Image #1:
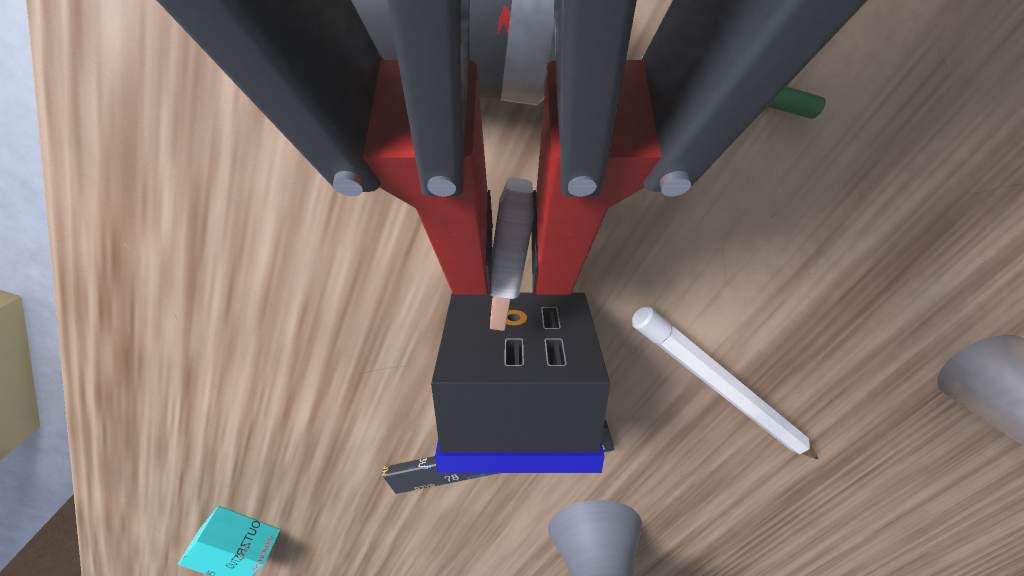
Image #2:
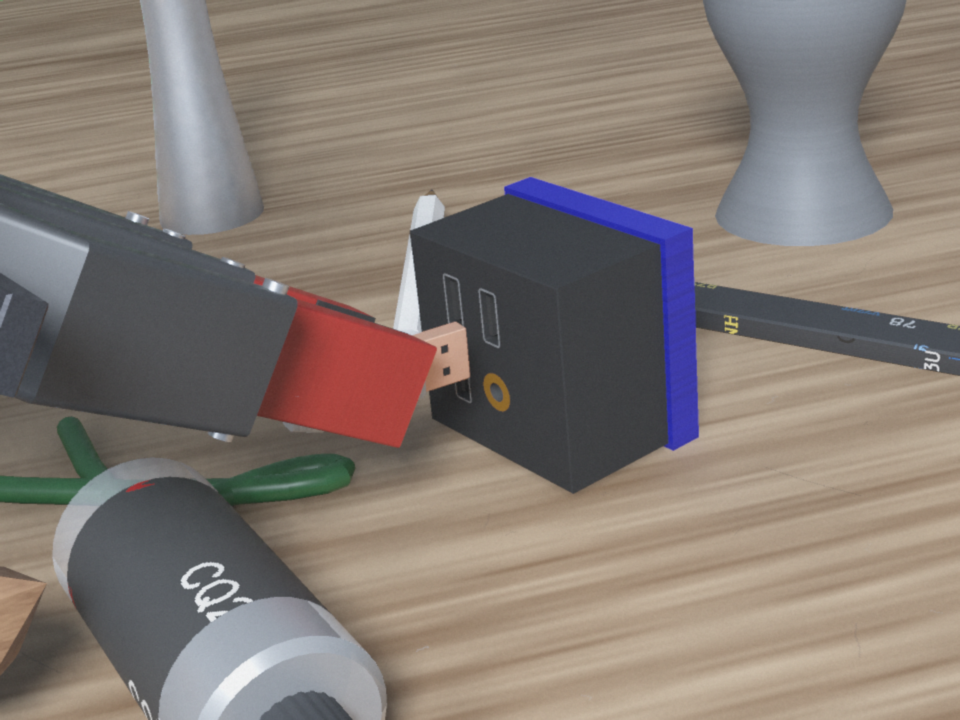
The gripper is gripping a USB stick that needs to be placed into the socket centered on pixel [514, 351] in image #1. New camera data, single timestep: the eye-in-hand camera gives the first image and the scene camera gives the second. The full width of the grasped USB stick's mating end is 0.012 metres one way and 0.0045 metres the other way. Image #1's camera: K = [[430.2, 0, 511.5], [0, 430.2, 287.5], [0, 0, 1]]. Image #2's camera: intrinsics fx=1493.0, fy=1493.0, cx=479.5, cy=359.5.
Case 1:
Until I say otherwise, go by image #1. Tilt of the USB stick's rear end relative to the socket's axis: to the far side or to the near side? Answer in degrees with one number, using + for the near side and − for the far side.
1

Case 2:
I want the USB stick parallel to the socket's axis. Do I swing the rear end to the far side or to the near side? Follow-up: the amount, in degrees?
1 deg to the far side

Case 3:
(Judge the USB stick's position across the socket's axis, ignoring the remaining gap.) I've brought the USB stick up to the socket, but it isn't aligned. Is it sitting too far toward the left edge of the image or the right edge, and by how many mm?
The left edge, 4.9 mm

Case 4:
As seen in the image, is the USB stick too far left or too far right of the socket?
Too far left

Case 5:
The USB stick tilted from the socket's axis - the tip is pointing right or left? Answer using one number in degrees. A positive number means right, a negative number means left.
-9

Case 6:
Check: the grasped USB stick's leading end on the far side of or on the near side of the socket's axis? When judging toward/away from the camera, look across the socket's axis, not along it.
Far side
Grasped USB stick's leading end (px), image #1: [497, 318]
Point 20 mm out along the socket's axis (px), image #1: [514, 298]
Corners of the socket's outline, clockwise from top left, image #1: [506, 339], [521, 339], [522, 364], [505, 364]
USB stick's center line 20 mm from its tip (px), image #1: [507, 261]
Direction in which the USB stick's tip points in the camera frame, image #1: [-0.15, 0.83, 0.53]
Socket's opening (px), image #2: [489, 318]
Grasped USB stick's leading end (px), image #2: [463, 349]
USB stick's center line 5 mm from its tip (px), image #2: [443, 355]
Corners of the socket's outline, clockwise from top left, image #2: [479, 289], [494, 295], [499, 346], [484, 340]
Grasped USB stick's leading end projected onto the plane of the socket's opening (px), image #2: [504, 331]
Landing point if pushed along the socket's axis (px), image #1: [498, 348]
